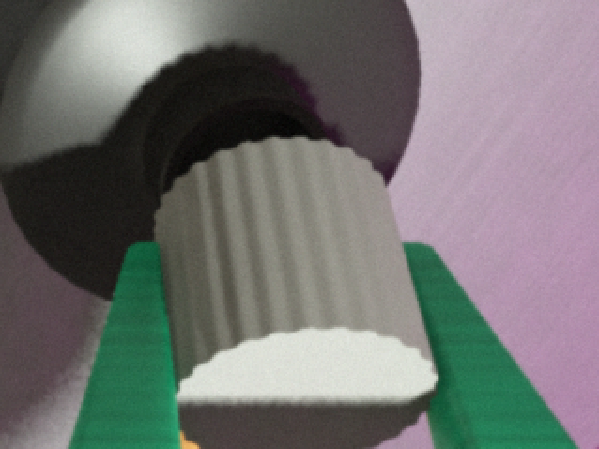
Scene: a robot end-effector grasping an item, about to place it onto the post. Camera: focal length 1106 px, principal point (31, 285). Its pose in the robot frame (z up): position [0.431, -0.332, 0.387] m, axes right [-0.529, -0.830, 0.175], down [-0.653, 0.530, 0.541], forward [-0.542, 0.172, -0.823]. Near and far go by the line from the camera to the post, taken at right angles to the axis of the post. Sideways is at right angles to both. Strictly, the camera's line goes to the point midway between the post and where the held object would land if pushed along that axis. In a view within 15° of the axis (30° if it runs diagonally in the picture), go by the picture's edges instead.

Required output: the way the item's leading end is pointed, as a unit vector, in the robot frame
[0.19, -0.31, -0.93]
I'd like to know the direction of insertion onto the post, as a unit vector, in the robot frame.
[0.00, 0.00, -1.00]
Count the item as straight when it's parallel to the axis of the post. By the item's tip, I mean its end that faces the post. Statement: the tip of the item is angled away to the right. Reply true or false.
true
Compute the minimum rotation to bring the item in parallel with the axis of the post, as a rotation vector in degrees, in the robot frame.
[18, 11, 0]
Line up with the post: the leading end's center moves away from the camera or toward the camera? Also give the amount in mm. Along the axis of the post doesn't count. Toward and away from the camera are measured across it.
Toward, 0.4 mm
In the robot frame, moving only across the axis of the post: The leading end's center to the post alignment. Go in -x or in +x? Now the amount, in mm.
+x, 0.4 mm
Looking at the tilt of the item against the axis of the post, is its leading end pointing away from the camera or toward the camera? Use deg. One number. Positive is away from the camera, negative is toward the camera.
-10.0
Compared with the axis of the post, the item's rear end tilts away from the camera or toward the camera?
Away
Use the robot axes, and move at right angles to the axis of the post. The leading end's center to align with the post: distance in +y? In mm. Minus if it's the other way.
-0.9
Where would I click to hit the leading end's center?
(269, 219)
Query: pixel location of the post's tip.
(248, 178)
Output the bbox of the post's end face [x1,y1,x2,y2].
[163, 97, 331, 252]
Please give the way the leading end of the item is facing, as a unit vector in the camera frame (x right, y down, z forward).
[0.00, -0.79, 0.61]
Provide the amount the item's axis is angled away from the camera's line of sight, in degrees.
50.0 degrees
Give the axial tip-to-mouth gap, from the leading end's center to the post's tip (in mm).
10.9 mm
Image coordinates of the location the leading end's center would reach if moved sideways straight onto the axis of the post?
(273, 213)
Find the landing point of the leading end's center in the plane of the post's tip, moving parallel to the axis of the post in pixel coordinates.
(244, 183)
